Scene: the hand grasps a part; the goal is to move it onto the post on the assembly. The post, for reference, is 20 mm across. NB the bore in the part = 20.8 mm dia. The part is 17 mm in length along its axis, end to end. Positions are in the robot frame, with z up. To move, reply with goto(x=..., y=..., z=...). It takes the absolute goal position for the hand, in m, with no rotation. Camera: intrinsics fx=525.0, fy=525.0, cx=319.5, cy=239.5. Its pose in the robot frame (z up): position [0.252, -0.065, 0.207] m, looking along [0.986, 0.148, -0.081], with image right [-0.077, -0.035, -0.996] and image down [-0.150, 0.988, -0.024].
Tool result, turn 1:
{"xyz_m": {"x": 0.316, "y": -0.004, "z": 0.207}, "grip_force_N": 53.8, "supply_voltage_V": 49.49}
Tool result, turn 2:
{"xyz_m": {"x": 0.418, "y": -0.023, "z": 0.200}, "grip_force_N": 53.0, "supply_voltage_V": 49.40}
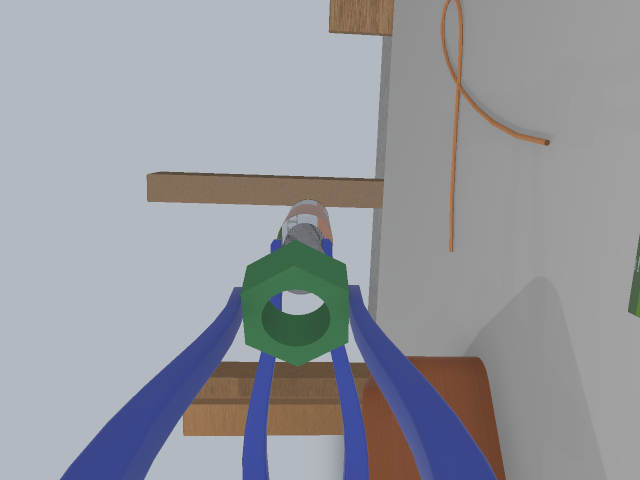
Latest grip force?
53.0 N

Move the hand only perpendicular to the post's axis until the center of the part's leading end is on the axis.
goto(x=0.418, y=-0.025, z=0.200)

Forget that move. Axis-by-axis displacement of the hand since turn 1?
{"x": 0.102, "y": -0.019, "z": -0.007}

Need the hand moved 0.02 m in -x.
goto(x=0.398, y=-0.023, z=0.200)
